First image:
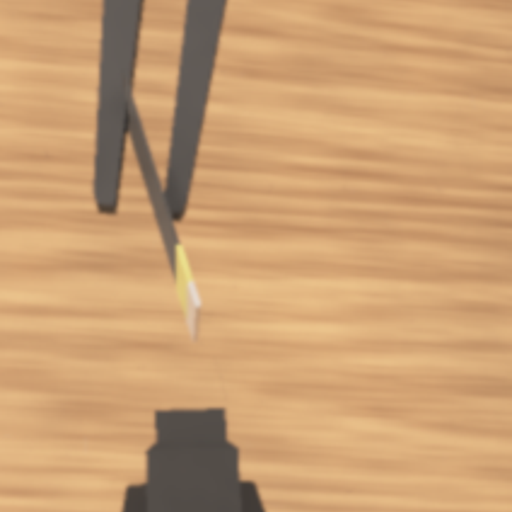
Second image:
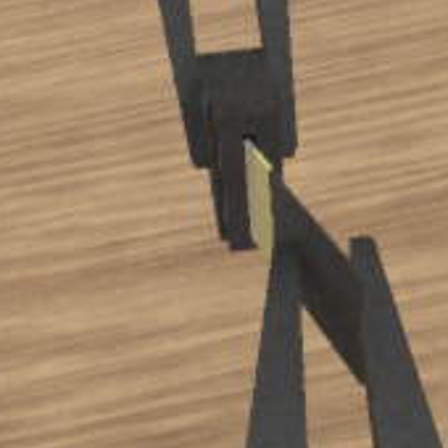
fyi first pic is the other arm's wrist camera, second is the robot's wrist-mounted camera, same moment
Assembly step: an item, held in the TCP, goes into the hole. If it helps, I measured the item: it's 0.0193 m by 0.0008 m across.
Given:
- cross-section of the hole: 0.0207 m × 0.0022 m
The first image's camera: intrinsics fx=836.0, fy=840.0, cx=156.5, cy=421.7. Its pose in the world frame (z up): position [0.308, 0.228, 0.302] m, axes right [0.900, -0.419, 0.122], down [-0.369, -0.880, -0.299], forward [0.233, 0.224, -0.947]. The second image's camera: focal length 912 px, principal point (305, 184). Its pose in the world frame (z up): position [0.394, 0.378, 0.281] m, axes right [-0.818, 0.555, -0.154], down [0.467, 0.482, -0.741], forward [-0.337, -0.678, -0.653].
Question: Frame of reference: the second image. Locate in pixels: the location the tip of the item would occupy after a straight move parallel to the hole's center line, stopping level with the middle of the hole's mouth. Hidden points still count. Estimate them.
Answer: (239, 149)
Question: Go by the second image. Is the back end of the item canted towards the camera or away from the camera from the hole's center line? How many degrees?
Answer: Away, 4.2 degrees
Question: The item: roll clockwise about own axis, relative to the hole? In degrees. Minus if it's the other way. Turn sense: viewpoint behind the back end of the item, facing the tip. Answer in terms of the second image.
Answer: 0.0
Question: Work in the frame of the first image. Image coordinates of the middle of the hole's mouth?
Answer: (188, 422)
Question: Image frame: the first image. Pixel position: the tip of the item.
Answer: (196, 325)
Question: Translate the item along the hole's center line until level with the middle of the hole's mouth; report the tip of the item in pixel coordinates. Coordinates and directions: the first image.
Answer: (200, 415)
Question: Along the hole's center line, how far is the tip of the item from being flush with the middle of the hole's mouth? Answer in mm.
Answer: 14.5 mm
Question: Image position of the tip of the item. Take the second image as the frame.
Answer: (250, 189)
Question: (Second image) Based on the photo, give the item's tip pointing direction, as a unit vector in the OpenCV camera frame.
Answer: [-0.43, -0.48, 0.77]
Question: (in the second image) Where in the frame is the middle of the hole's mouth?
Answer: (252, 184)
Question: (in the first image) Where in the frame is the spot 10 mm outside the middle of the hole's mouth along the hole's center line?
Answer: (186, 363)
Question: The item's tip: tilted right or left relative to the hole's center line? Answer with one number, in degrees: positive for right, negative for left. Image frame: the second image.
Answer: -14.4
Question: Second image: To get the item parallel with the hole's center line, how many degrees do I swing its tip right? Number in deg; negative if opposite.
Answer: 14.4
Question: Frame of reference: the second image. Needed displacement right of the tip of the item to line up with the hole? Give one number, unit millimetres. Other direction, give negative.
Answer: 0.6
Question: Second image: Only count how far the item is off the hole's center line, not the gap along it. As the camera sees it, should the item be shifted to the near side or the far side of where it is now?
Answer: the far side
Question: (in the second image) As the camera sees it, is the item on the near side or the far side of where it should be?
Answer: the near side
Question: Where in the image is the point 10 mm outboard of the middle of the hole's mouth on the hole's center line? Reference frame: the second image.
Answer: (259, 213)
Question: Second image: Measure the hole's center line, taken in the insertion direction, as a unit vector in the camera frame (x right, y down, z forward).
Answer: [-0.18, -0.50, 0.85]
